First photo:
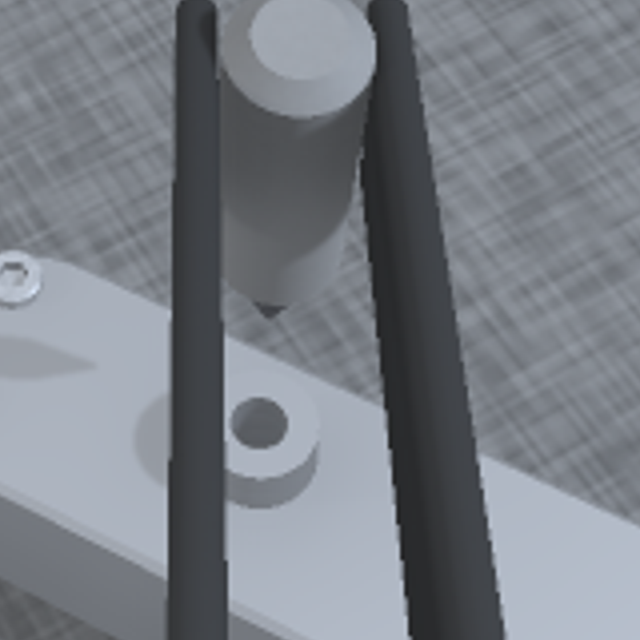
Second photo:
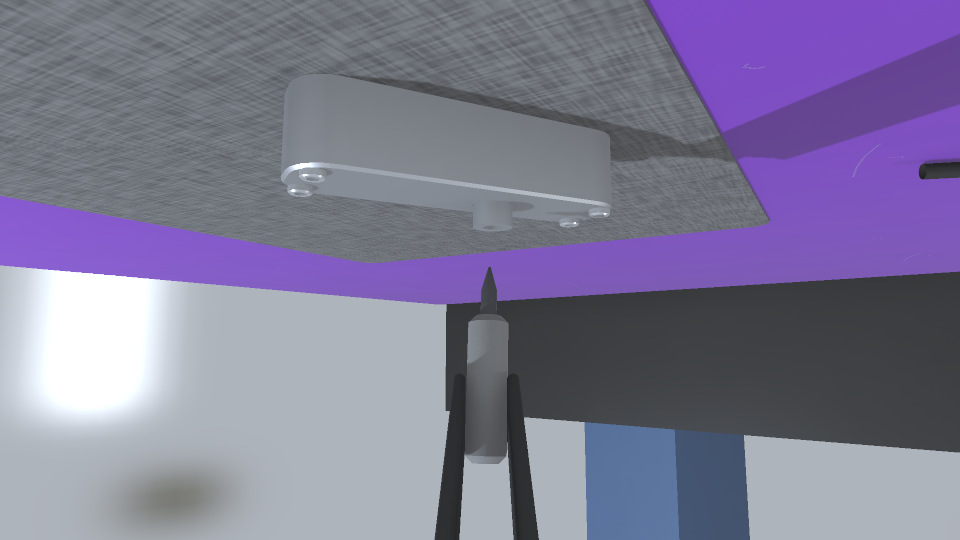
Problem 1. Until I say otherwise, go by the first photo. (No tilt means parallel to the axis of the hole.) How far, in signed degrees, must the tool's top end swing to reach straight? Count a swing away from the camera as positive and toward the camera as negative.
+7°
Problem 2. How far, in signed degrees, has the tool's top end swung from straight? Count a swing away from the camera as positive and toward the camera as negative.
-7°
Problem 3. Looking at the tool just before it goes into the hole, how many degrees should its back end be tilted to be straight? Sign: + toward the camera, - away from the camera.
-7°
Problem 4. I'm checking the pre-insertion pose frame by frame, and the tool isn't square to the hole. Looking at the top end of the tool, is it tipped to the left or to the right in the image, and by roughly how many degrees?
To the right, about 2°
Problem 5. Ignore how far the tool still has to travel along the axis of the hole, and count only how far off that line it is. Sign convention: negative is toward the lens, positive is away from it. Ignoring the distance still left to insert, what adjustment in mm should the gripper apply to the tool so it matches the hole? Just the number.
-5.4
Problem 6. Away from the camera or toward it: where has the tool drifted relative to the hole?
Away from it
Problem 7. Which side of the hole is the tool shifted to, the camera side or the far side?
The far side, 5.4 mm.
